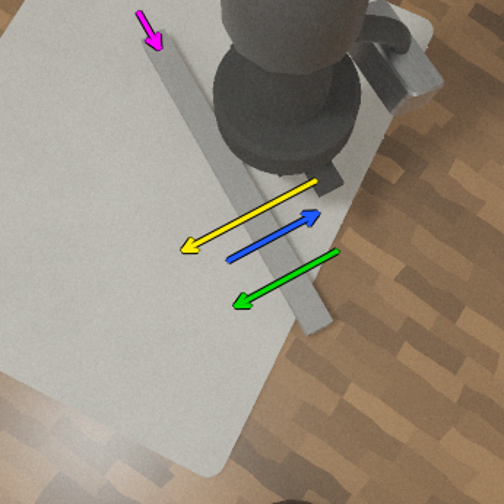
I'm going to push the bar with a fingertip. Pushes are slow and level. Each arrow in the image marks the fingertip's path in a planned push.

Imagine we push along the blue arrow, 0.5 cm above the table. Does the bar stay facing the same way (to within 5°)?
No
